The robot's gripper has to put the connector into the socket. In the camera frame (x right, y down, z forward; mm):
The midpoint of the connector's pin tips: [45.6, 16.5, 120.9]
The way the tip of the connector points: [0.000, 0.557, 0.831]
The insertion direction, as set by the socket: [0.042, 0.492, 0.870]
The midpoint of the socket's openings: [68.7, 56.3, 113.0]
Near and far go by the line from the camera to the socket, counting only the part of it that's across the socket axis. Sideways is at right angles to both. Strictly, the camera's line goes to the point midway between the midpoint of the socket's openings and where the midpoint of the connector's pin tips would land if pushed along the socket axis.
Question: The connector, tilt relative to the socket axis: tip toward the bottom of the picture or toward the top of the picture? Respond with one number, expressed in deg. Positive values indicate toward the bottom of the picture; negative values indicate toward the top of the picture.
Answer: 3
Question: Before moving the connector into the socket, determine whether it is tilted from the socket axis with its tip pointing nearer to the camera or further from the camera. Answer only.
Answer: Nearer
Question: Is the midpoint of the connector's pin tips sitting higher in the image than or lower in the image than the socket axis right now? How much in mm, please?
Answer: Higher, 44.5 mm
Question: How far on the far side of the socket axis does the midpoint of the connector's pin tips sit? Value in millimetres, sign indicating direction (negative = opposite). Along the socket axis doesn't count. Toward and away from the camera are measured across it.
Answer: -3.0
